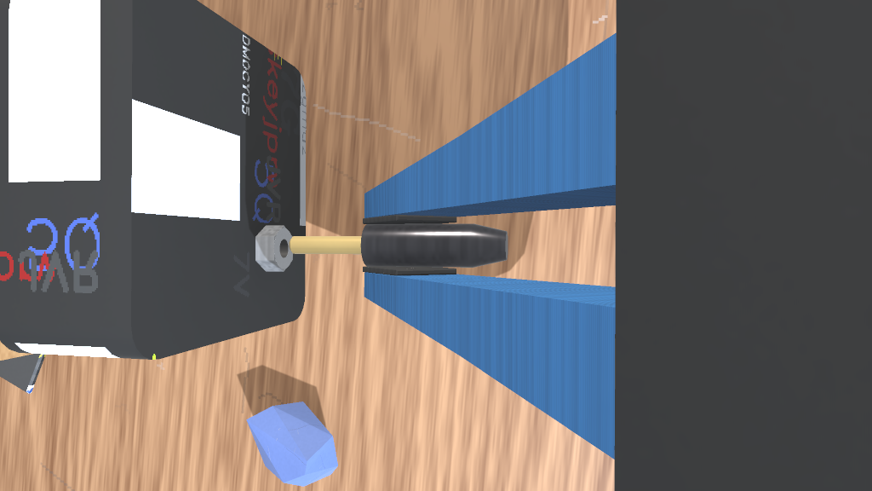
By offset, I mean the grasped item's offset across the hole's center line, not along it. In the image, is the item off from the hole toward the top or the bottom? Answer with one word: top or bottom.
top
